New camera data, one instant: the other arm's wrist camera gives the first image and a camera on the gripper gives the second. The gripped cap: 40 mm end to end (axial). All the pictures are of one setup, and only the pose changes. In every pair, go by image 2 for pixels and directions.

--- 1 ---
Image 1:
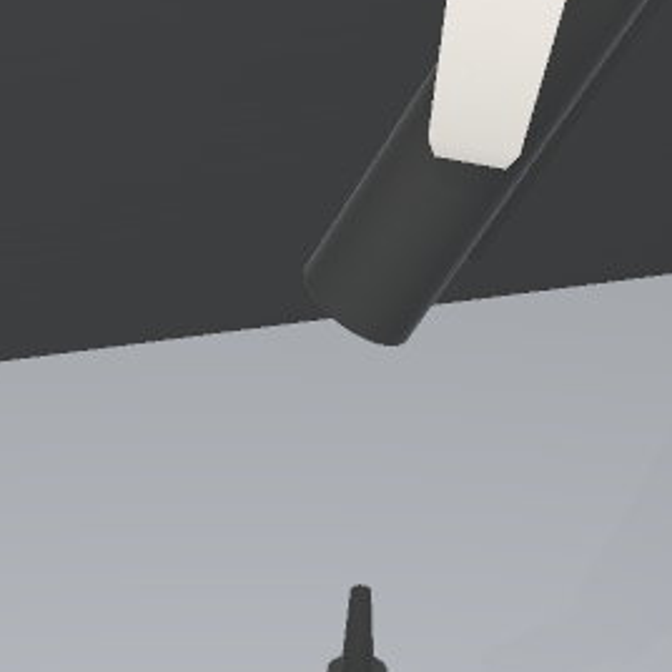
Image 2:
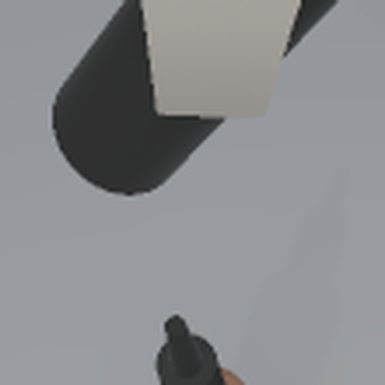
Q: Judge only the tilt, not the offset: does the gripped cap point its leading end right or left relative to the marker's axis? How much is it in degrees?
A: 29 degrees left

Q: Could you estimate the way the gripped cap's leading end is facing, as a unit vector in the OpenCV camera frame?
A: [-0.39, 0.20, 0.90]

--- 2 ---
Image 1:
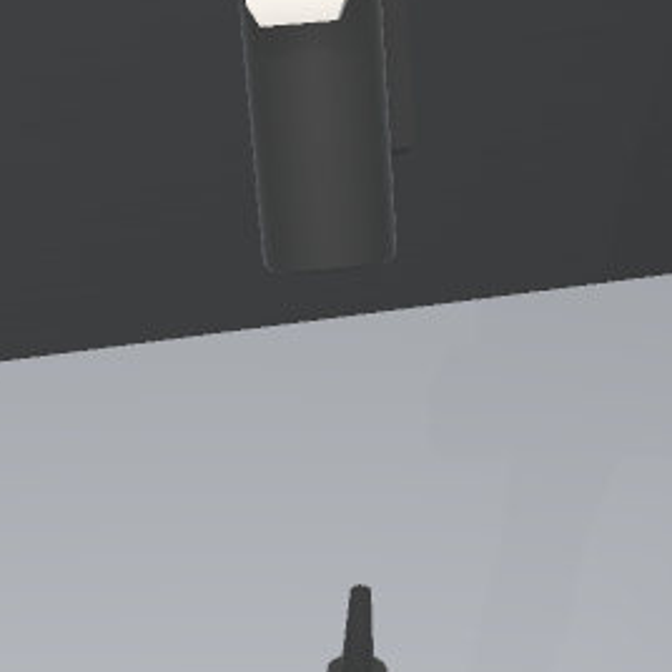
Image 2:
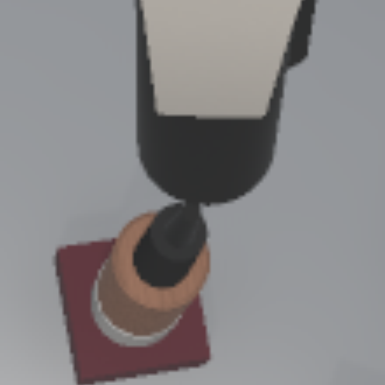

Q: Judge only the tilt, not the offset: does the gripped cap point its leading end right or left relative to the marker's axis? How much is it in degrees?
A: 7 degrees right

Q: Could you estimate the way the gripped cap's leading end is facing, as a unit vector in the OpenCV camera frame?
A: [0.00, 0.23, 0.97]

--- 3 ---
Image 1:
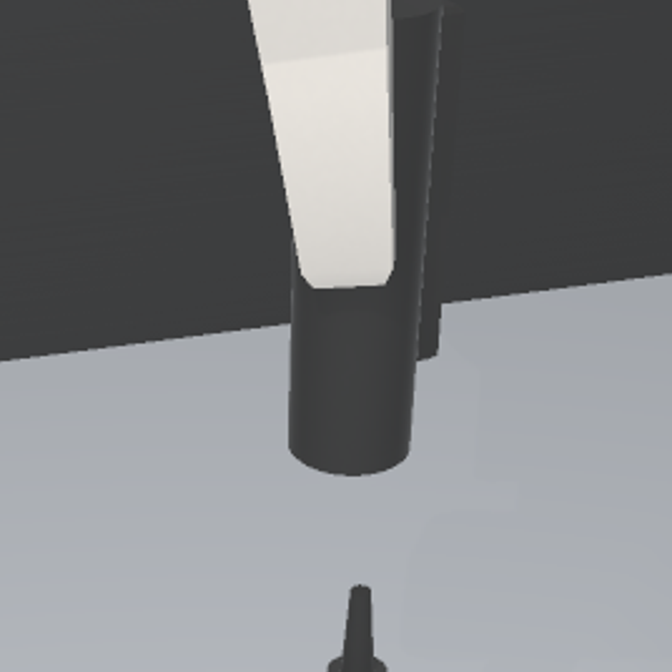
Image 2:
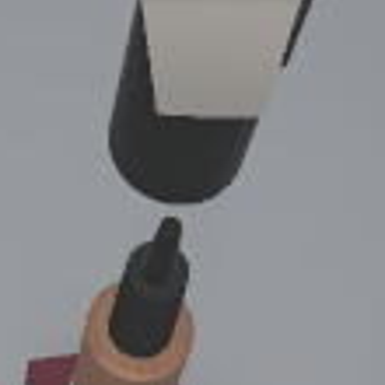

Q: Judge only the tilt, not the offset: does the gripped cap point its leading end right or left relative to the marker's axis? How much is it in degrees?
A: 1 degree left

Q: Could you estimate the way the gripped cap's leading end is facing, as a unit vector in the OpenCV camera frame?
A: [-0.13, 0.23, 0.96]

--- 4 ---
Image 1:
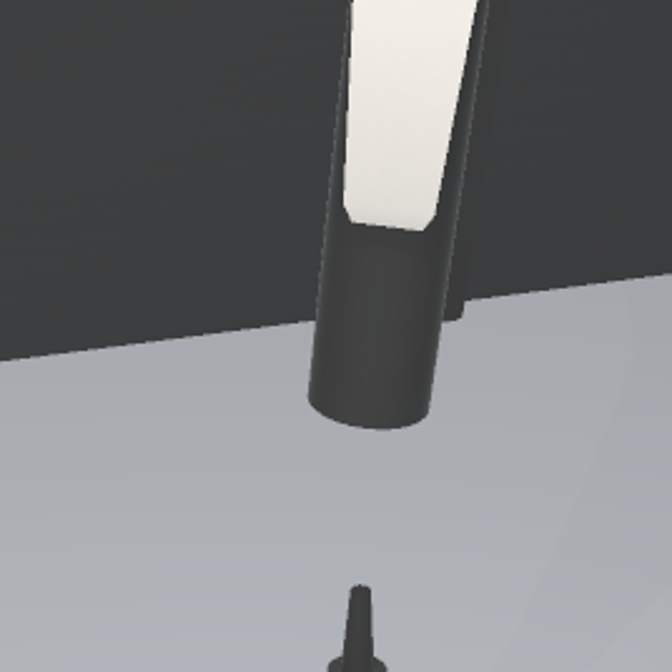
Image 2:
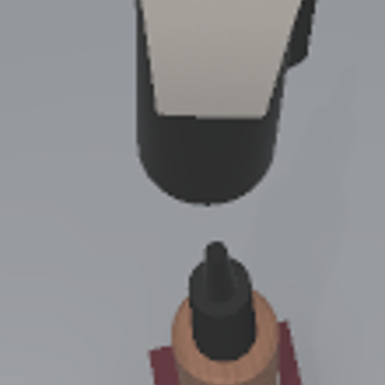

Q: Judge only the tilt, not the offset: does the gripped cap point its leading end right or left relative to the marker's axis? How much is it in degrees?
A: 5 degrees left

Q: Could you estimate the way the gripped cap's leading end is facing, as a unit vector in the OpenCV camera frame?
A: [0.00, 0.23, 0.97]

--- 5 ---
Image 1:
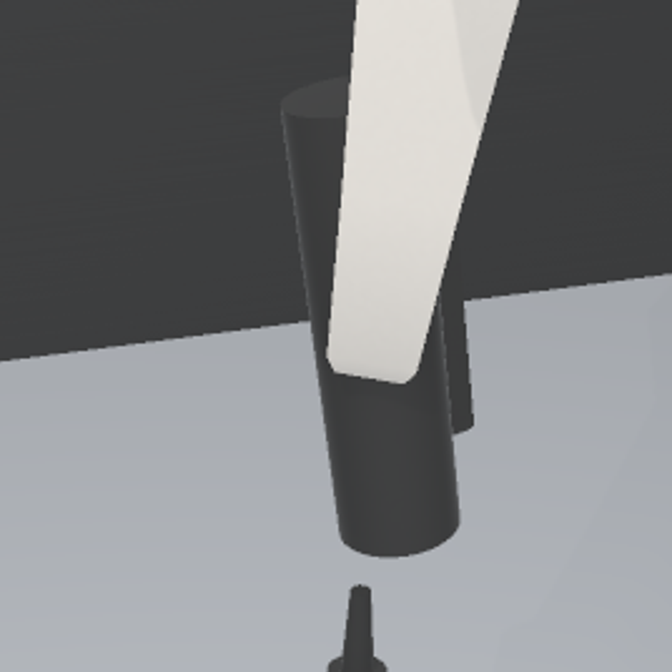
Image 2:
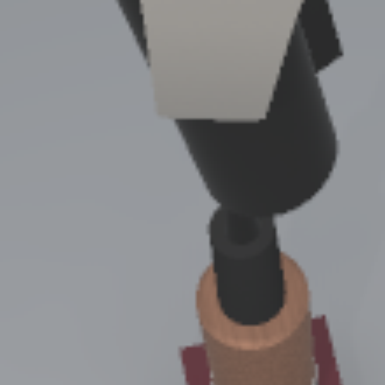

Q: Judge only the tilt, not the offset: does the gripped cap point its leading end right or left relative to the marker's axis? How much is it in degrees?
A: 9 degrees right

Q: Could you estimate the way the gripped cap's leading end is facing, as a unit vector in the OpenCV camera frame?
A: [0.27, 0.28, 0.92]
